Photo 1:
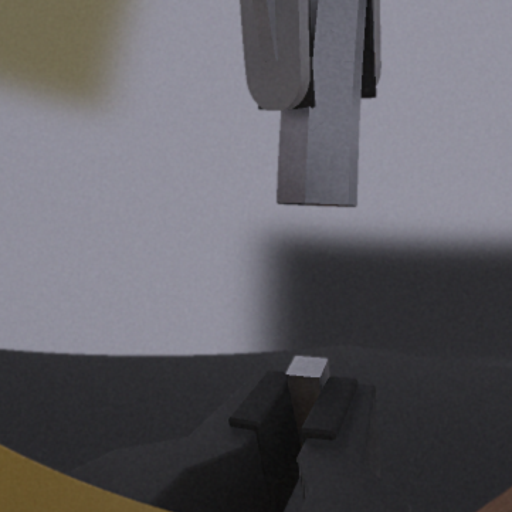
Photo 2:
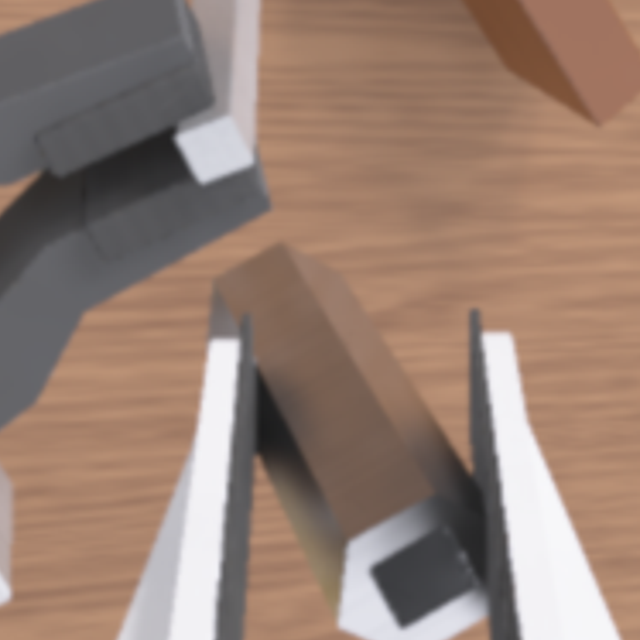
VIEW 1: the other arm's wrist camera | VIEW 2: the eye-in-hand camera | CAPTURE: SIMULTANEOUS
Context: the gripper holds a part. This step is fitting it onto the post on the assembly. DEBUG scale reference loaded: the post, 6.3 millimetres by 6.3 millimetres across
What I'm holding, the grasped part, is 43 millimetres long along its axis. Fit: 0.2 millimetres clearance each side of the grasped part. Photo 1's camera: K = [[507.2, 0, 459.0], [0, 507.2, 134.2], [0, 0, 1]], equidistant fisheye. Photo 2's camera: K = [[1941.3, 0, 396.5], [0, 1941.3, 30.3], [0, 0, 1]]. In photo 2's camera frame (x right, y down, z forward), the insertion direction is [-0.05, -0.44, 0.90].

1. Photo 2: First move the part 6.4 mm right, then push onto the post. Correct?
Not yet. That move goes the wrong way. Swing the part's back end 15 deg left and 7 deg farther from the camera, pivoting on its leading end. Move the part 6.4 mm left. Then slide it straight on.

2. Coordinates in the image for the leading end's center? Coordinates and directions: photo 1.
(317, 205)

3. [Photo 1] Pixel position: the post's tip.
(307, 366)

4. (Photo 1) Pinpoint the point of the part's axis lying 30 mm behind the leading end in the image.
(326, 34)

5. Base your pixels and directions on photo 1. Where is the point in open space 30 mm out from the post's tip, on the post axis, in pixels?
(288, 205)

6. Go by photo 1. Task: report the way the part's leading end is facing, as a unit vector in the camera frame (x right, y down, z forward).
[-0.01, 0.99, -0.15]

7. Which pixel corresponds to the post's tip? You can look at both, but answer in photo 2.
(215, 149)

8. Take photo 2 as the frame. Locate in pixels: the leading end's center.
(273, 308)

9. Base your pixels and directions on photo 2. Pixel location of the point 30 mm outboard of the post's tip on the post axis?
(203, 312)

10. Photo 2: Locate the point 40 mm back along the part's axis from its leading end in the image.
(409, 553)

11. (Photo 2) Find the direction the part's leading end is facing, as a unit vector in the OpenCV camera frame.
[-0.31, -0.33, 0.89]

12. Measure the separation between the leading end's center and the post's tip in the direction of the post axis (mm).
28.5 mm

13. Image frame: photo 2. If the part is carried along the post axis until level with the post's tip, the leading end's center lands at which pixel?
(275, 155)

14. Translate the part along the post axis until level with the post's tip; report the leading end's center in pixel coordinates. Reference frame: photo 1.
(331, 351)
